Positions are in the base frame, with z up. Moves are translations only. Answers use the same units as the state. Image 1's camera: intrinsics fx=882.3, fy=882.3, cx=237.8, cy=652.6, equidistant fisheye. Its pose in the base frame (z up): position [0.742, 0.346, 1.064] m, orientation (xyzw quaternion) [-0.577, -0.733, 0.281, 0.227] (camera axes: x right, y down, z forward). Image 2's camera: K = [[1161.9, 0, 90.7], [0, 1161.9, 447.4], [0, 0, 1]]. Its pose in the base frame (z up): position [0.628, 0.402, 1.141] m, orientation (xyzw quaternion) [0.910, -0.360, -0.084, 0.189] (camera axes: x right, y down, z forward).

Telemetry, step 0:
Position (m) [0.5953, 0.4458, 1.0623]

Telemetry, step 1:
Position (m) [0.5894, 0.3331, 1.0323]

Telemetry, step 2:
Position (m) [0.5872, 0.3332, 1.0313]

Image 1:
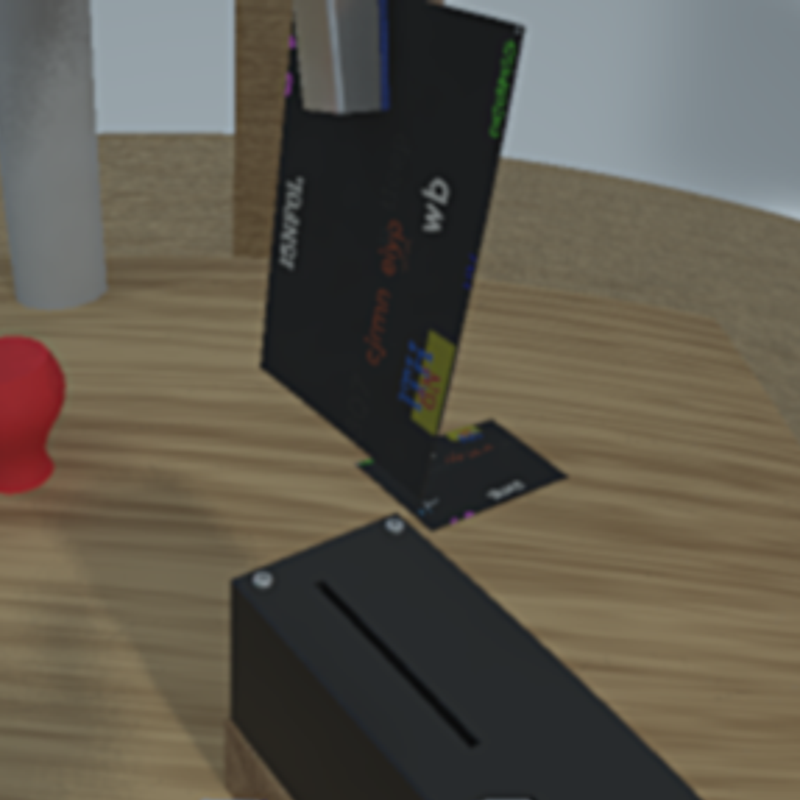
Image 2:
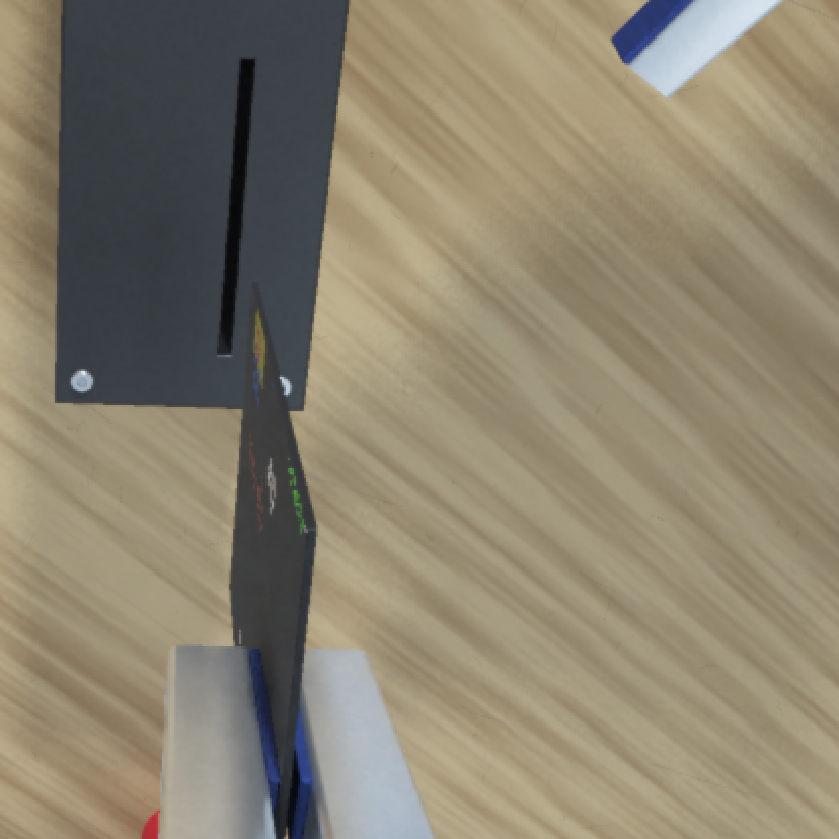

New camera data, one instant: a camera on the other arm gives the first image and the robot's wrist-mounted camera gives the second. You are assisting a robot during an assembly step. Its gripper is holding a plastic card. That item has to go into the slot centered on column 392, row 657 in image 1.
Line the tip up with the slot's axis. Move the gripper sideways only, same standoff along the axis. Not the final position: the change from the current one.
[0.0205, 0.0194, 0.0000]
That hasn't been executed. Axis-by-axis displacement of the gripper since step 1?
[-0.0022, 0.0001, -0.0010]
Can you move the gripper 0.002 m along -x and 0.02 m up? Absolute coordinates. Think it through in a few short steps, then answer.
Now at [0.5872, 0.3332, 1.0313]
Move by [-0.0020, 0.0000, 0.0200]
x: 0.5872 - 0.0020 = 0.5852
y: 0.3332 + 0.0000 = 0.3332
z: 1.0313 + 0.0200 = 1.0513
Final answer: [0.5852, 0.3332, 1.0513]
